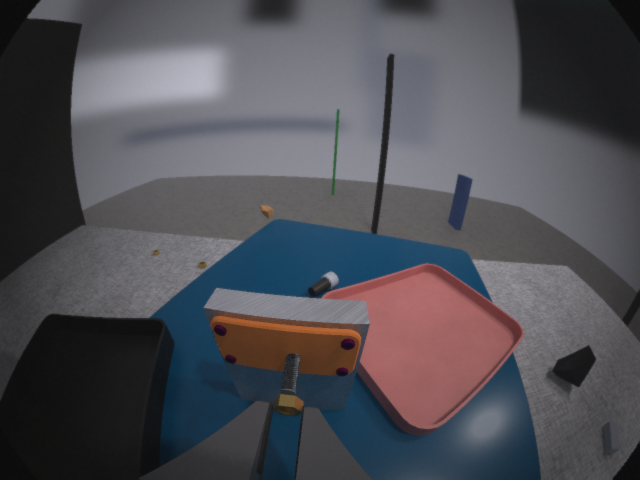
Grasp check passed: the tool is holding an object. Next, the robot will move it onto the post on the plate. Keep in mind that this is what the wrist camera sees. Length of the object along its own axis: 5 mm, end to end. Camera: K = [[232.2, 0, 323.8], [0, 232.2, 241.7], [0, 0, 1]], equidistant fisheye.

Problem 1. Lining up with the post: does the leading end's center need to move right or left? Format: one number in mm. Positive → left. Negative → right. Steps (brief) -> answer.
Leading end at [288, 399], post at [287, 392]
Gap along the axis ≈ 2.7 mm
Pushed straight on, it lands at [289, 393]
Its miss has a component of 2.3 px right
Scale that way ≈ 2.63 px/mm
Offset = 2.3 / 2.63 = 0.9 mm
Final answer: 0.9

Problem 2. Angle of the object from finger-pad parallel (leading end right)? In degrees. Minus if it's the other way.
0
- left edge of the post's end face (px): [280, 391]
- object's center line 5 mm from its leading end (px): [287, 411]
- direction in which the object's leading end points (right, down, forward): [0.04, -0.44, 0.90]
